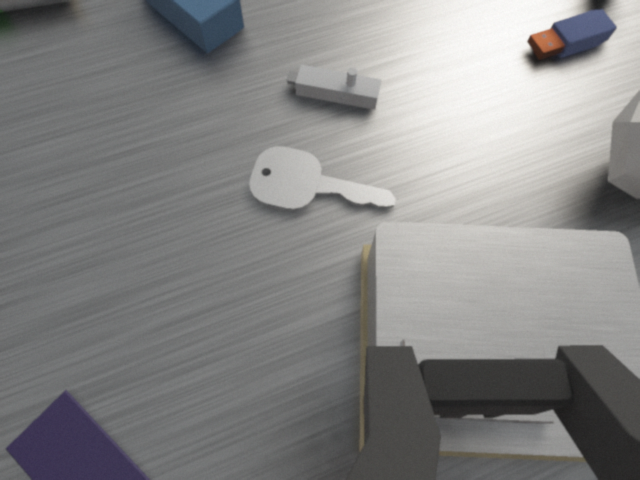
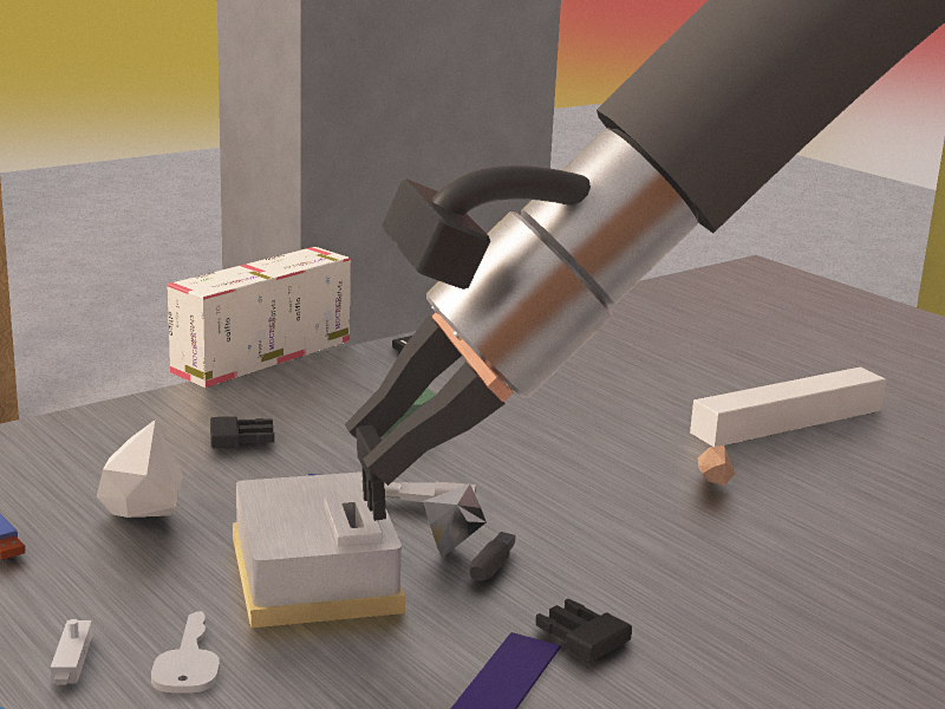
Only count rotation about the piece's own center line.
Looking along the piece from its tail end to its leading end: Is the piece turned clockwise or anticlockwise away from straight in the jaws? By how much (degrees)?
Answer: 0 degrees
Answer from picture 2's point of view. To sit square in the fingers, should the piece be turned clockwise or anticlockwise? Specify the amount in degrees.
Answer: 0 degrees
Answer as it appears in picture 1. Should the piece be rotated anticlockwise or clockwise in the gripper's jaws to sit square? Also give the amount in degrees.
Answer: 0 degrees
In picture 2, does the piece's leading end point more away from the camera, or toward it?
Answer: away
